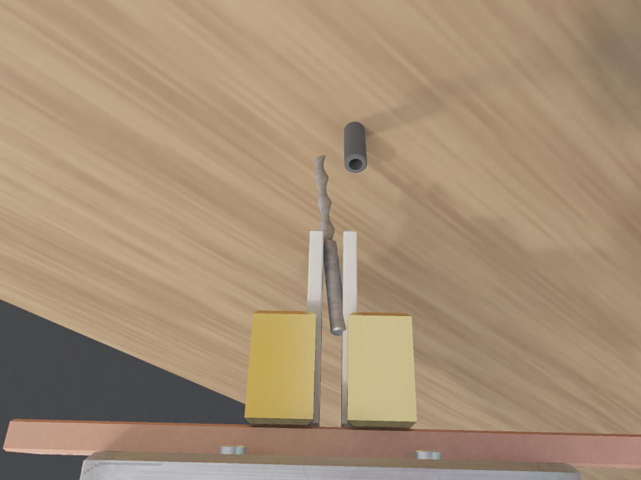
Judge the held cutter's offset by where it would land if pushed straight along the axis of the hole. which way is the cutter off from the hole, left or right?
left
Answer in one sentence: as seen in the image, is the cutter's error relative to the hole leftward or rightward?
Its error is leftward.
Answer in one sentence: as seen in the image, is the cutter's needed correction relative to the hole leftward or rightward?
Its needed correction is rightward.
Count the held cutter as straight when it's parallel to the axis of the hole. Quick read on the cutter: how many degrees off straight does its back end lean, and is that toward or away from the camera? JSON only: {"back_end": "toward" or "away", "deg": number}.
{"back_end": "away", "deg": 9}
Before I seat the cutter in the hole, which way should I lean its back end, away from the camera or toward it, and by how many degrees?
Toward the camera, by 9 degrees.
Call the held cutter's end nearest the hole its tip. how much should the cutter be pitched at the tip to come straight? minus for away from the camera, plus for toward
-9°
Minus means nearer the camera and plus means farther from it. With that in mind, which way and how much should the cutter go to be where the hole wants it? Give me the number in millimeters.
+2.3 mm
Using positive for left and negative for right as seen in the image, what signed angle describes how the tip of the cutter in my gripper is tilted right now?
6°
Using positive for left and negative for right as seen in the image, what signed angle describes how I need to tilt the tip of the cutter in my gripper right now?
-6°
